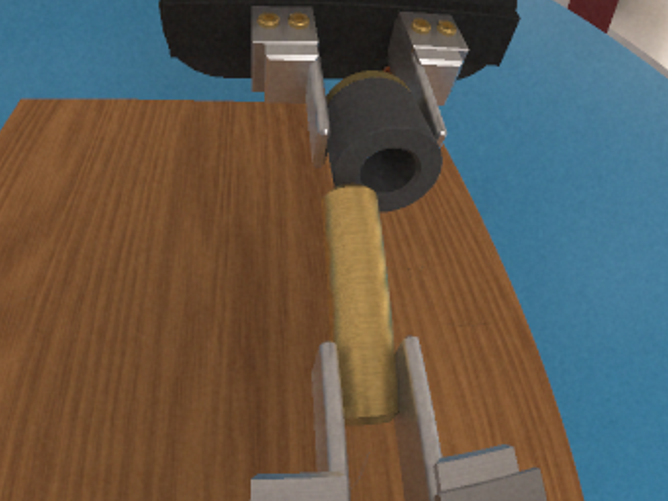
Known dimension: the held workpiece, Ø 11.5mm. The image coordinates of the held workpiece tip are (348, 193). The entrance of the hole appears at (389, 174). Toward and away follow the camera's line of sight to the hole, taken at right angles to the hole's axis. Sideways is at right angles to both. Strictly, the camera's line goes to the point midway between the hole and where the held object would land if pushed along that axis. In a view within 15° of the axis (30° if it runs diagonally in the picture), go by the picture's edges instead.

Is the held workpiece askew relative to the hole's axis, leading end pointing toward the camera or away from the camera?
Toward
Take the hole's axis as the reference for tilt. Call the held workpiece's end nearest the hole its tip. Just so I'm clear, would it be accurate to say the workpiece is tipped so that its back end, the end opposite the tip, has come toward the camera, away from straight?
No
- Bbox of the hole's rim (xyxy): [360, 150, 417, 195]
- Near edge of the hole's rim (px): (384, 152)
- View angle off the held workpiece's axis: 63 deg
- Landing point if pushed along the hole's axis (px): (345, 179)
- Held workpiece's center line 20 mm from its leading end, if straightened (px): (364, 271)
